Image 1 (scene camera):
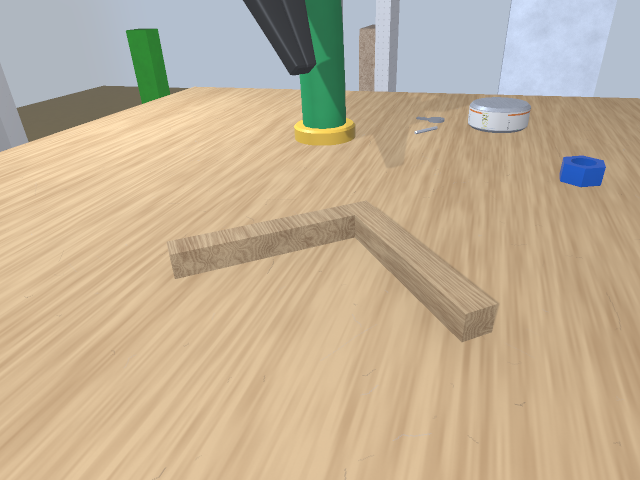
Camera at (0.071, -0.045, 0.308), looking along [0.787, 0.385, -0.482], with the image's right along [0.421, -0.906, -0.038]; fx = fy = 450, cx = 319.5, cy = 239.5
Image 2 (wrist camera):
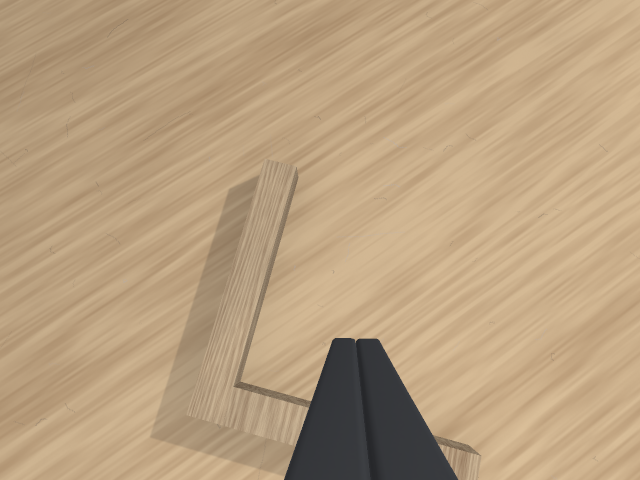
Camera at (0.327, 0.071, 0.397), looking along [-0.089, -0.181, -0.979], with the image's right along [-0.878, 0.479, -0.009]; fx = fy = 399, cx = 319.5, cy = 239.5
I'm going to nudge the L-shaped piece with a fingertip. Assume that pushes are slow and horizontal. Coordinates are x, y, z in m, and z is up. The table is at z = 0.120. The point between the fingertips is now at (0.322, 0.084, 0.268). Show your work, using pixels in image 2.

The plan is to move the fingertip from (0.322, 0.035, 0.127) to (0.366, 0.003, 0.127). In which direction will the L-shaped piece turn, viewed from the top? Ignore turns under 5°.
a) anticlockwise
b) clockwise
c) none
Center of mass: (294, 353)
Path: (303, 270) to (226, 260)
Looking along the push, its line passes 0.054 m right of the center of mass.
Pushing on the right turns it counterclockwise.
Answer: a
